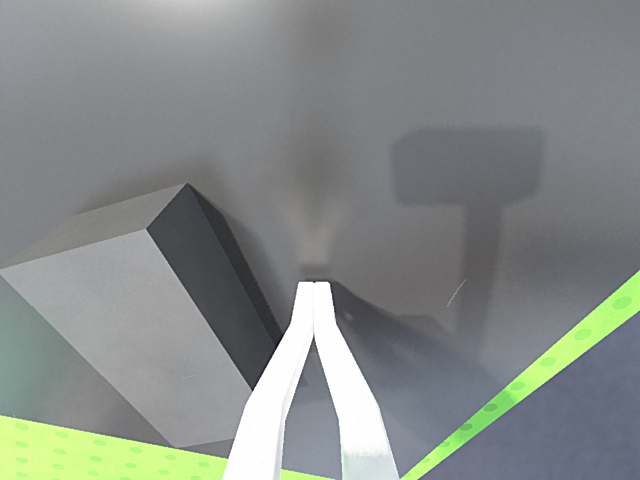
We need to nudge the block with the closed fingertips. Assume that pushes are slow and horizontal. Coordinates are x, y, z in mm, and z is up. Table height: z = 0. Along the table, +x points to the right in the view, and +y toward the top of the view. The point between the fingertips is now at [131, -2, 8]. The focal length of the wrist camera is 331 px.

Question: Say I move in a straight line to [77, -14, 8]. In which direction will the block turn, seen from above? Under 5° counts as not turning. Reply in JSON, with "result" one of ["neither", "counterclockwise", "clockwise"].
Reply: {"result": "neither"}

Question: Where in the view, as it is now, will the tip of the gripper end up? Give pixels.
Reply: [212, 307]

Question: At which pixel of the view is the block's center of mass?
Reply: [180, 330]

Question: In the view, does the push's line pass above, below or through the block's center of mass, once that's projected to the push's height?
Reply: Through it
